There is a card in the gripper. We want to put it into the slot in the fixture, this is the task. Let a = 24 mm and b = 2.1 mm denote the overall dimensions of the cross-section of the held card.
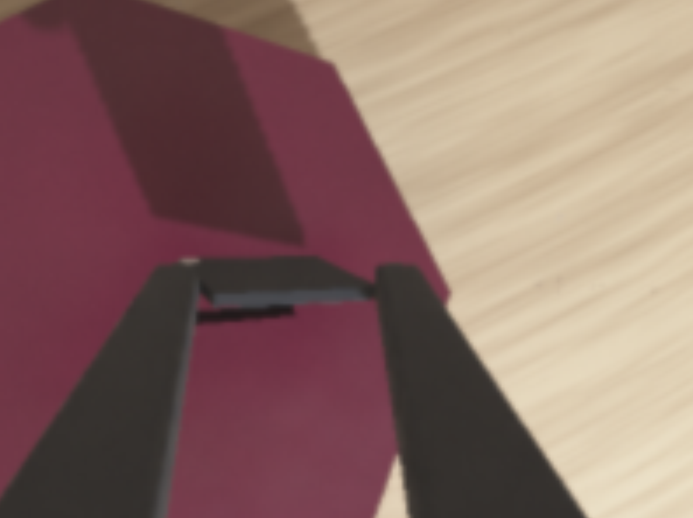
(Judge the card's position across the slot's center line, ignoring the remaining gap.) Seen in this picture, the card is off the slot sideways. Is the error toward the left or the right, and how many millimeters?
Toward the right, 3.8 mm
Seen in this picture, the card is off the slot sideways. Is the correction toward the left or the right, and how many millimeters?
Toward the left, 3.8 mm
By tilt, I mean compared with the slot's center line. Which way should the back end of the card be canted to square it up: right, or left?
It should be canted left.
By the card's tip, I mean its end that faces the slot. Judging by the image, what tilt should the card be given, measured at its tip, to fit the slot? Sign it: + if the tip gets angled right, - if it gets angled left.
9°
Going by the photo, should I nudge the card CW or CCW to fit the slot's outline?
Nudge it 5° CCW.
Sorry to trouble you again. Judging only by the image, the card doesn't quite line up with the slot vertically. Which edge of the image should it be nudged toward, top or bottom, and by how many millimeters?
Bottom, 9.8 mm
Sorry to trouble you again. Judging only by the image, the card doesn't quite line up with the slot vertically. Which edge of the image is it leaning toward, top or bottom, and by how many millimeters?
Top, 9.8 mm
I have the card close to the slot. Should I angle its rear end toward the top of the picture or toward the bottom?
Top
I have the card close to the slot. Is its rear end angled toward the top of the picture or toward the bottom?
Bottom
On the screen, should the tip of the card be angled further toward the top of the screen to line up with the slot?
No
